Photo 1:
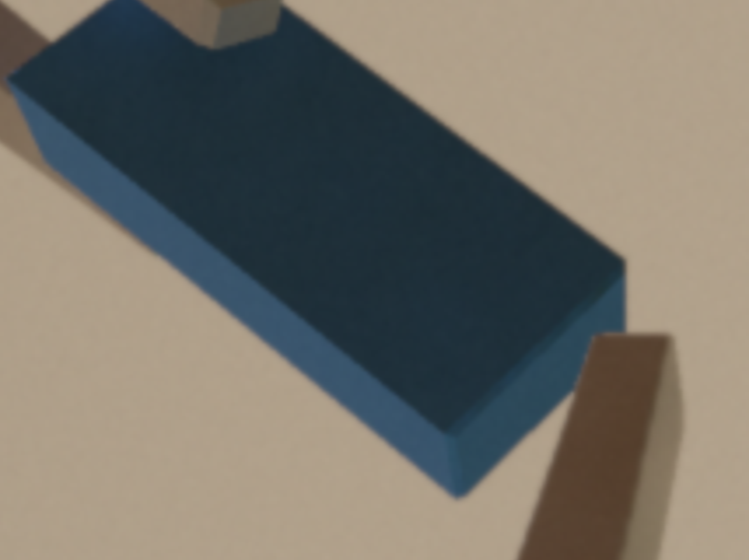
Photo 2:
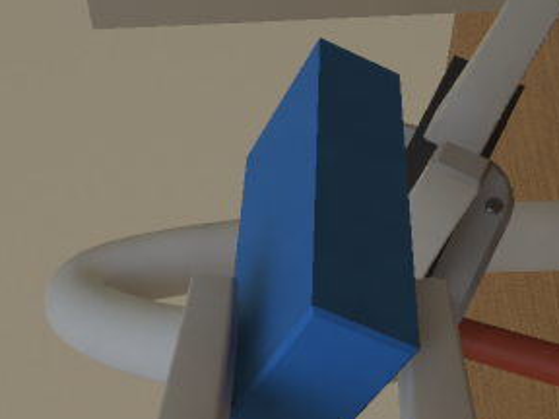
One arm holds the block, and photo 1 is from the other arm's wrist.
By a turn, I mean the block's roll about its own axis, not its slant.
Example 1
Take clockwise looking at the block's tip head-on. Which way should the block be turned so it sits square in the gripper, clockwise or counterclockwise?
clockwise

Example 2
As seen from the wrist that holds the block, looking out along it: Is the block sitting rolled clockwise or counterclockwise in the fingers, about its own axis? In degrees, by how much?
clockwise, 28°

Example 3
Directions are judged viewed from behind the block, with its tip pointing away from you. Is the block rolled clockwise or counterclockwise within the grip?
clockwise

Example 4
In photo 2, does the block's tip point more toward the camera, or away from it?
away

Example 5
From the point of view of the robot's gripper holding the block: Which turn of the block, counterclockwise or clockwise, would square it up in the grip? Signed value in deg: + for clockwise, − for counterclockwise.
-28
